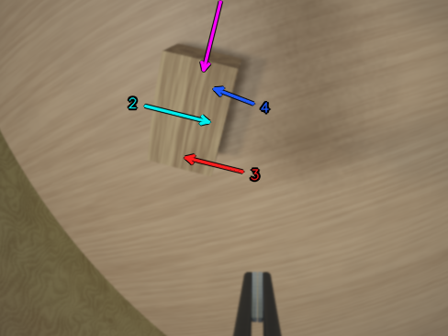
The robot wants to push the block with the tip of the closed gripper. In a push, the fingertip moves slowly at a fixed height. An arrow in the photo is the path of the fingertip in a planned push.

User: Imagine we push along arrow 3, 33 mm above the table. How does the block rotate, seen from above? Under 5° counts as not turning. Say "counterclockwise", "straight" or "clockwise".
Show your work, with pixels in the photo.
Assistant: The push goes from (242, 171) to (186, 157).
In the photo, it goes mostly left.
The center of mass is at (193, 108). Projected to the push's height, it's at (190, 112).
The push's line passes below the center of mass.
Pushing left, below the center of mass, turns it clockwise.
Answer: clockwise
